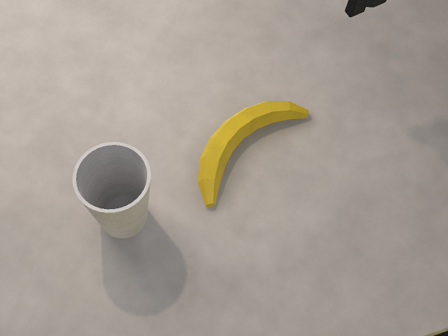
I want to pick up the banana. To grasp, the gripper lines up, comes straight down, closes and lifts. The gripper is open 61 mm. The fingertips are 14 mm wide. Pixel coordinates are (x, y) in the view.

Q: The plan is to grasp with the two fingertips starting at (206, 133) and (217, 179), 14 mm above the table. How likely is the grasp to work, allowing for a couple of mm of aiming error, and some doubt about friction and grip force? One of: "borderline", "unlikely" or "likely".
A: unlikely
